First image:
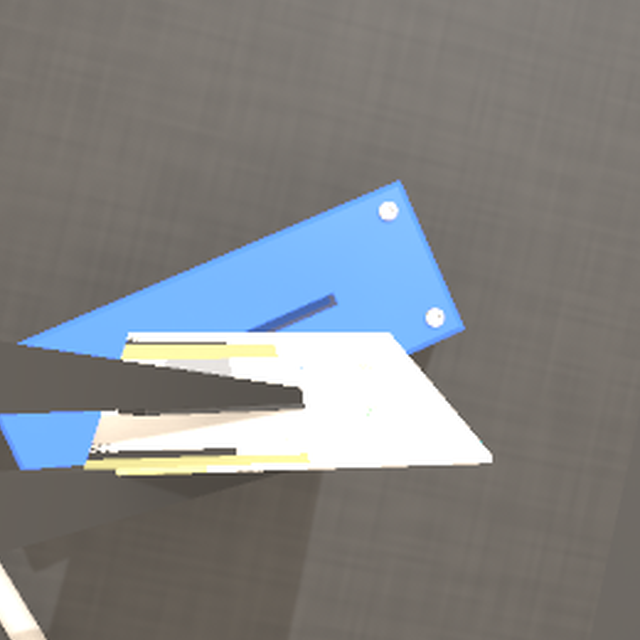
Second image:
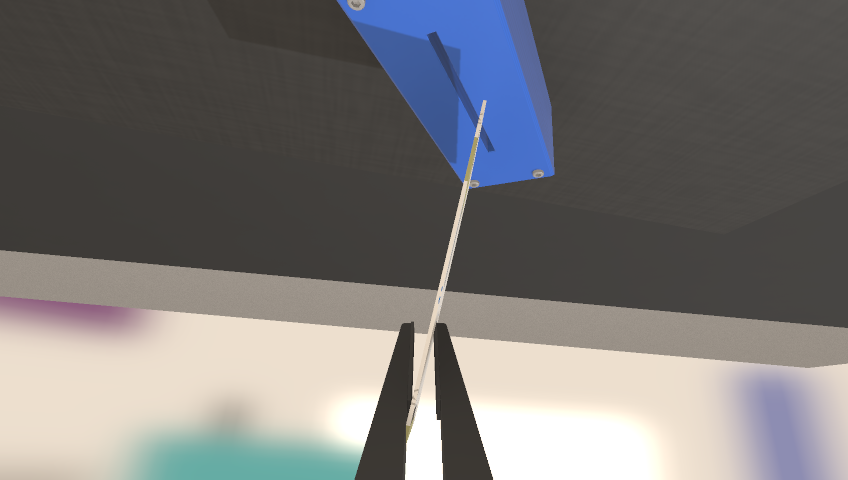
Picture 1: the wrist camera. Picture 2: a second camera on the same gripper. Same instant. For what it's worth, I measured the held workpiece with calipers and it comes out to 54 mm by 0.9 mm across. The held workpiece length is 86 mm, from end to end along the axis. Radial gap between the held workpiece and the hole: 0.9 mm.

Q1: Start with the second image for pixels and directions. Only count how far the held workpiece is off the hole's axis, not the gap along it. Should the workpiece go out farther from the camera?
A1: No
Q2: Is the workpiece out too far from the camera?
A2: Yes
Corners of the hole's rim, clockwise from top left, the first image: (96, 397), (332, 293), (337, 304), (101, 408)
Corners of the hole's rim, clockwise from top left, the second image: (426, 35), (435, 32), (494, 151), (487, 152)
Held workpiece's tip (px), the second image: (474, 151)
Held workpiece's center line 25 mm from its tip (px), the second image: (458, 221)
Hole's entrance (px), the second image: (466, 103)
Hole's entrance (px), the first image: (219, 350)
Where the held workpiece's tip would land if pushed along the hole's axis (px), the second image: (475, 123)
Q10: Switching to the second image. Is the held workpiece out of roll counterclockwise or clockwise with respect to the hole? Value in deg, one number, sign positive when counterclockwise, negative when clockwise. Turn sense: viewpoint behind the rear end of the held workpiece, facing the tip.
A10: -24
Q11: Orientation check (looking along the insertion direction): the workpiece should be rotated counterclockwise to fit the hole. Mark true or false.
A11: True
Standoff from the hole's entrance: 11.3 mm
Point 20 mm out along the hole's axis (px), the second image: (463, 156)
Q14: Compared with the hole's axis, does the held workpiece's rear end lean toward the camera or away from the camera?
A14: Away
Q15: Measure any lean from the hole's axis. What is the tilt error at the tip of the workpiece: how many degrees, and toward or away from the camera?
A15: 4° toward the camera
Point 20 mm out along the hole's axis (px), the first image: (212, 355)
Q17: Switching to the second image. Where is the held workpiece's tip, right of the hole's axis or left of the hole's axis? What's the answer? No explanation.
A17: Right
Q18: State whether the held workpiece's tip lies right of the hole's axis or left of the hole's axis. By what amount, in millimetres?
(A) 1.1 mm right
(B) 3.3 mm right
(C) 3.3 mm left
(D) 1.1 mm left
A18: B
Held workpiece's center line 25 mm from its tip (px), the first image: (269, 361)
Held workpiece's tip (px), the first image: (262, 334)
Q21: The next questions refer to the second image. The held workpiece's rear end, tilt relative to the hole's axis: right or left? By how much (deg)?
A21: Left, 10 degrees
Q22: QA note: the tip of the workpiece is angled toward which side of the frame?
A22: Right
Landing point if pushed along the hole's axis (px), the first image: (263, 332)
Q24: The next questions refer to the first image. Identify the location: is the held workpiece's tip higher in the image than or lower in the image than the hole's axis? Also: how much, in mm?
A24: Higher, 4.0 mm
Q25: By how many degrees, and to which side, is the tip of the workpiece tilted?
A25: 4° to the left
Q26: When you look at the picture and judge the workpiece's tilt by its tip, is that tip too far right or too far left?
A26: The tip is too far left.
